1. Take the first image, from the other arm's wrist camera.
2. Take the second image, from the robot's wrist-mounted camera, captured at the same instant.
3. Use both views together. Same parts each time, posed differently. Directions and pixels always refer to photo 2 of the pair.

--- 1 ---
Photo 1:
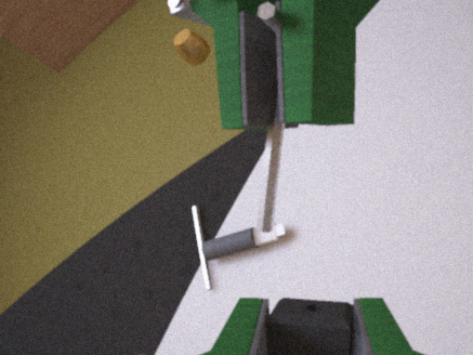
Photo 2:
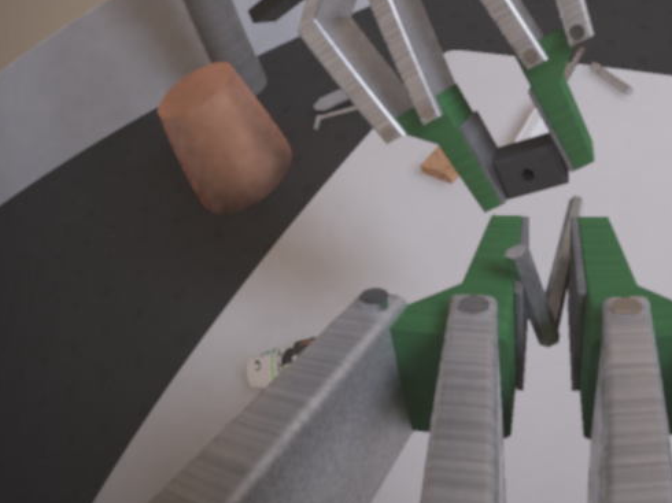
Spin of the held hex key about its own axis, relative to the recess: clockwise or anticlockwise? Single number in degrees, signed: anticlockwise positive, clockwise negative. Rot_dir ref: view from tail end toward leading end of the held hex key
-3
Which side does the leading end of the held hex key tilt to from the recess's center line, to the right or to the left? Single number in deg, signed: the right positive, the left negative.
6
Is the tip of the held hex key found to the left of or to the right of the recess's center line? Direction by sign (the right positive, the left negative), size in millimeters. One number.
15
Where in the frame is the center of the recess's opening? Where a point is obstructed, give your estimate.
(527, 175)

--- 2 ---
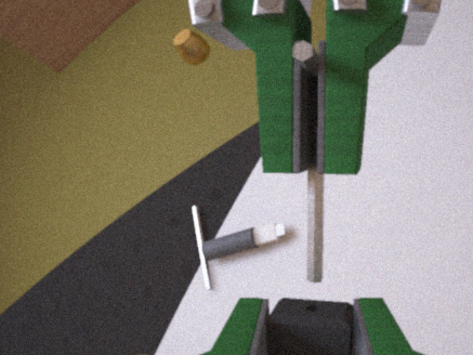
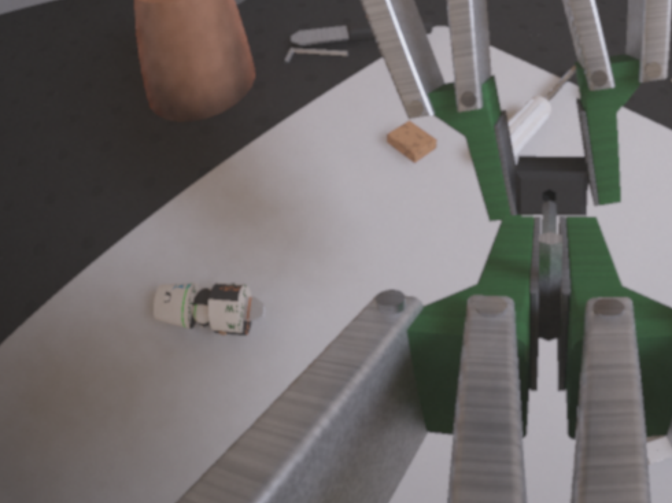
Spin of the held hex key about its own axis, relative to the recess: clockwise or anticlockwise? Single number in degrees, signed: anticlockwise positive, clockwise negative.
0
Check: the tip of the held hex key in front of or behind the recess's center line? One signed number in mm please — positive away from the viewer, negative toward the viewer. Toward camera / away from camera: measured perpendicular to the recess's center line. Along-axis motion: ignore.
0
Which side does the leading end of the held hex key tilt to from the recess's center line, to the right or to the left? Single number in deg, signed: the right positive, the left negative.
0
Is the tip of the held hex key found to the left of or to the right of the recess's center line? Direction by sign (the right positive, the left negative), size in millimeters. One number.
0
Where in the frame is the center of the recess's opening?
(549, 196)
